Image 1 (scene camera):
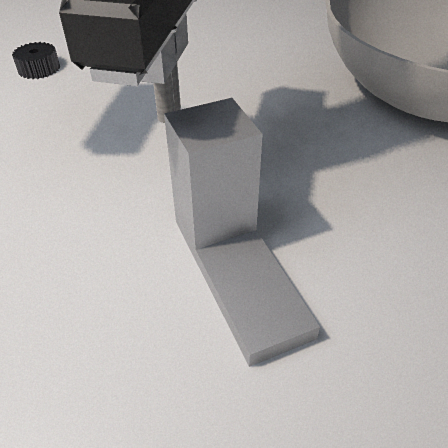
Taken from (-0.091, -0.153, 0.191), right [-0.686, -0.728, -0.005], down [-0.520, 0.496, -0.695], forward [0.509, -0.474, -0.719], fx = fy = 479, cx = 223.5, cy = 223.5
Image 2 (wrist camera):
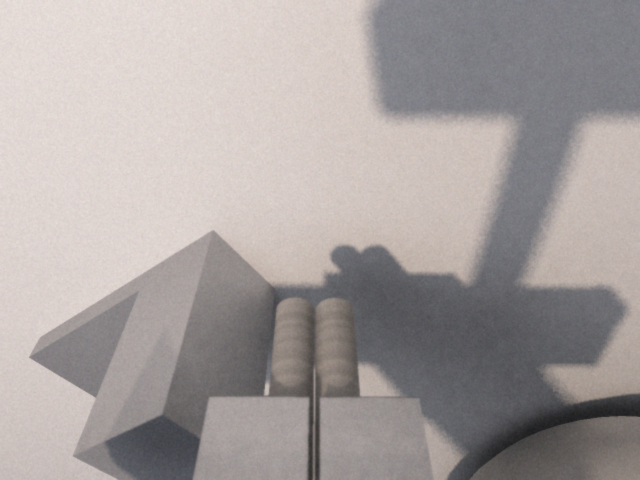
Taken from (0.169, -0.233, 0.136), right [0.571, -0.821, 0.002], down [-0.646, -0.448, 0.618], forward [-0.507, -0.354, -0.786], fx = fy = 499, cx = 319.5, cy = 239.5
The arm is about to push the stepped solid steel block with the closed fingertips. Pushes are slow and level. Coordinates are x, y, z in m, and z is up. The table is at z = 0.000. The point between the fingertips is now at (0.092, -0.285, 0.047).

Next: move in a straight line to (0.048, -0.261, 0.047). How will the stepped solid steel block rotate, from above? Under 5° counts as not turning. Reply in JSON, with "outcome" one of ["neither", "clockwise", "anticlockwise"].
{"outcome": "anticlockwise"}

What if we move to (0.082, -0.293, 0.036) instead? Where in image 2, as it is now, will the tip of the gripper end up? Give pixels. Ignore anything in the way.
(320, 315)

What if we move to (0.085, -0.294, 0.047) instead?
(329, 339)

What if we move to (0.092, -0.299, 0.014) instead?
(353, 252)
